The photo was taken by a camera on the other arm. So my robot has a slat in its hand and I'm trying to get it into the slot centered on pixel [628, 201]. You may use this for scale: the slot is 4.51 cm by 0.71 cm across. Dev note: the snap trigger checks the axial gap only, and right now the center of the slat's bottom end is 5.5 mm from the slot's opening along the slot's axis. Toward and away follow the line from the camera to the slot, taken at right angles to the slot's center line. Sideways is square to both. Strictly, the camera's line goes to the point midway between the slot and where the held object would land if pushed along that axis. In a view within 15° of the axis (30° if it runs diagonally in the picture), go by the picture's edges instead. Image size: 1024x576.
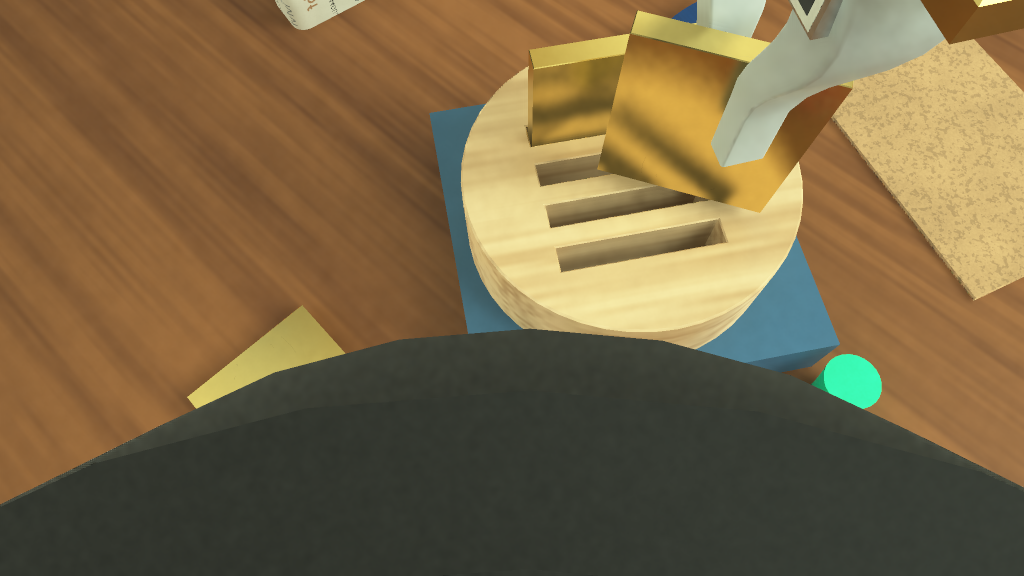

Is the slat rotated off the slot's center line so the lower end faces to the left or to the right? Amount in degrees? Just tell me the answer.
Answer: 2.1° left
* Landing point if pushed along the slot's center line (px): [675, 192]
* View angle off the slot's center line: 31.6°
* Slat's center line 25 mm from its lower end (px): [705, 127]
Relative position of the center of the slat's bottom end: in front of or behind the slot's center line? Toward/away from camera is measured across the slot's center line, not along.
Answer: Behind
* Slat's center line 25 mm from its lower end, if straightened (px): [702, 124]
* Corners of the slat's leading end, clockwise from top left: [602, 150], [763, 193], [759, 213], [597, 169]
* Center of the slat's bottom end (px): [679, 181]
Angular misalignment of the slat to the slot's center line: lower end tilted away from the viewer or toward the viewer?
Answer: Away
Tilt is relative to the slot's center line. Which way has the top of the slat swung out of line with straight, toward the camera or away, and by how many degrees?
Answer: Toward the camera, 1.7°
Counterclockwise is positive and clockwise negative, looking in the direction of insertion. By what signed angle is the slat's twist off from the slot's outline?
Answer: -27.9°
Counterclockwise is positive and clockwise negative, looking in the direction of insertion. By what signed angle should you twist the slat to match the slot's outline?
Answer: +27.9°
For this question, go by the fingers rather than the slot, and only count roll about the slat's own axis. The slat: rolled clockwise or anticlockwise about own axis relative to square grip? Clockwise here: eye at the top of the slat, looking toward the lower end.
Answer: Clockwise
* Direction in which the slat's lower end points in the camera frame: [-0.01, 0.36, 0.93]
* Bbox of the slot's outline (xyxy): [545, 177, 711, 227]
